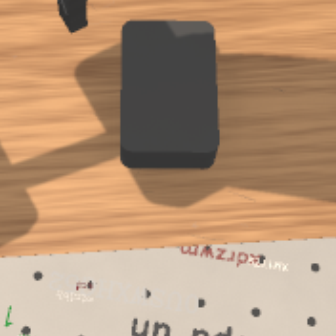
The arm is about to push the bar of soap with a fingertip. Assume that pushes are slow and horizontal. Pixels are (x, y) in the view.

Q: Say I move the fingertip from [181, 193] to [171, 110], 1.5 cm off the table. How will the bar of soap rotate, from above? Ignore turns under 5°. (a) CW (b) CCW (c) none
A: c
